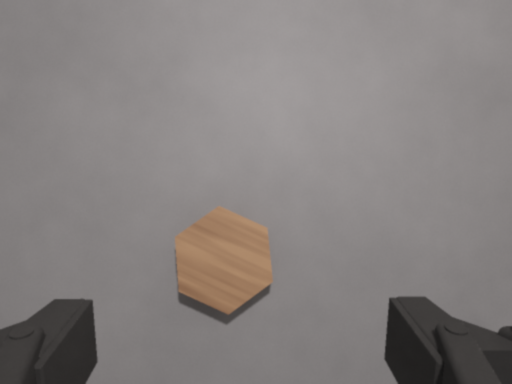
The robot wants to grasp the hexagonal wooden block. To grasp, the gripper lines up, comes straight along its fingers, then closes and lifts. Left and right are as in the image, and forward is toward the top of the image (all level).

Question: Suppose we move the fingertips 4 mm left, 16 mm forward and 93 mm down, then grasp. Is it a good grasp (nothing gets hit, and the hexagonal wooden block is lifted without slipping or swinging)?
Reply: Yes.

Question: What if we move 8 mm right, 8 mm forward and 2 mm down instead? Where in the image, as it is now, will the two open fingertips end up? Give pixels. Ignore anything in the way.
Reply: (129, 298) and (410, 297)
